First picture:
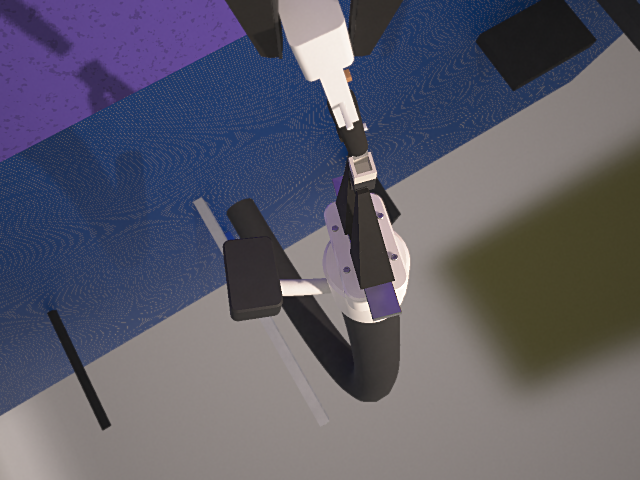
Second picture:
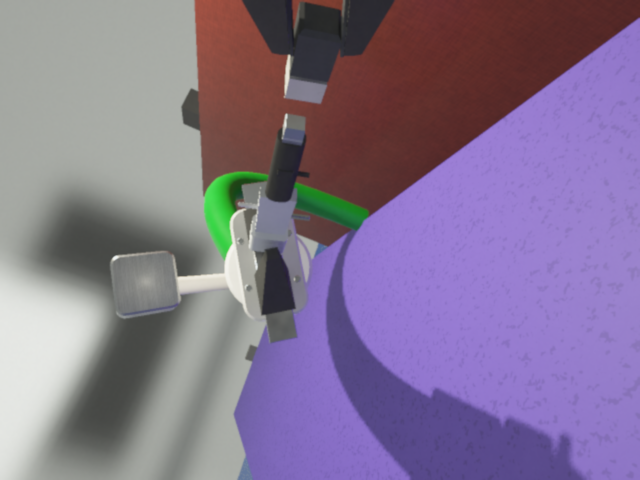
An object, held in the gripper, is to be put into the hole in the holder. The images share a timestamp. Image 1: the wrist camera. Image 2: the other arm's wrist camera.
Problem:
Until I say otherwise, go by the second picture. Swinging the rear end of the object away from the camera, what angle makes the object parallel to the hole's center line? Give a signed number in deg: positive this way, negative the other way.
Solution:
9

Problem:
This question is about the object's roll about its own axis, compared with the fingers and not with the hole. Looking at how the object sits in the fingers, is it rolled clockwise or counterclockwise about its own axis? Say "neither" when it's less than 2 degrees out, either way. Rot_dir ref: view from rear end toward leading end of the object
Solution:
counterclockwise

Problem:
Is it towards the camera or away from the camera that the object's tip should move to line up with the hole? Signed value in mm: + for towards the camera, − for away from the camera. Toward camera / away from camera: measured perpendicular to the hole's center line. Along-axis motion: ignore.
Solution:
-1.7

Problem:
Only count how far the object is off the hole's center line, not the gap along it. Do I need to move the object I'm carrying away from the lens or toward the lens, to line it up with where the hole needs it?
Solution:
I need to move it away from the lens.

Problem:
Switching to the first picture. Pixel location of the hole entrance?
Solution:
(362, 164)

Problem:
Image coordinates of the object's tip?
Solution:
(359, 151)

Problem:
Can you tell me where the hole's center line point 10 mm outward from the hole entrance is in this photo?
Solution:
(363, 156)

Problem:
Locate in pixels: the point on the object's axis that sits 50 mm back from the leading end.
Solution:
(337, 90)

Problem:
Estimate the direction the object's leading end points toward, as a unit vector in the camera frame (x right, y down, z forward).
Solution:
[0.25, 0.15, 0.96]

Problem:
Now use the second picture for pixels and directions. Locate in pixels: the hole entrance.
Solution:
(303, 85)

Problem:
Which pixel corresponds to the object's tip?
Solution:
(295, 122)

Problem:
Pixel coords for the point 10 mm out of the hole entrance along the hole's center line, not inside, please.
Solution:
(297, 107)

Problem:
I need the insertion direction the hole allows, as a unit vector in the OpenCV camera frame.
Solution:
[0.22, -0.31, -0.92]

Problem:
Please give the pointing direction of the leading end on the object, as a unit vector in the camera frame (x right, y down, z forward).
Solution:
[0.22, -0.45, -0.86]

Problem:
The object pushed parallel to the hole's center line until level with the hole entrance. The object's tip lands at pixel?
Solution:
(304, 91)

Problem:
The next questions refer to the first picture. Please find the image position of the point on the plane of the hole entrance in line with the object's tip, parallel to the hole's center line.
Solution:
(358, 165)

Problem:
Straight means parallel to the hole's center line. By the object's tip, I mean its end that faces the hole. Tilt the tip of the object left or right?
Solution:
Left

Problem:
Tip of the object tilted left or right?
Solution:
Right
